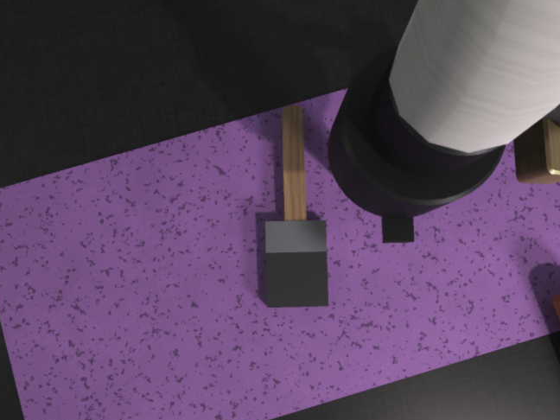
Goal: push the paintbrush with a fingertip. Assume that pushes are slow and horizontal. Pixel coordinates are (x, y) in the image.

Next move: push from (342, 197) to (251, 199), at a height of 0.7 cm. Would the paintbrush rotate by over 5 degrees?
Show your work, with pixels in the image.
In the image, it goes mostly left.
The center of mass is at (295, 226).
The push's line passes above the center of mass.
Pushing left, above the center of mass, turns it counterclockwise.
Answer: Yes
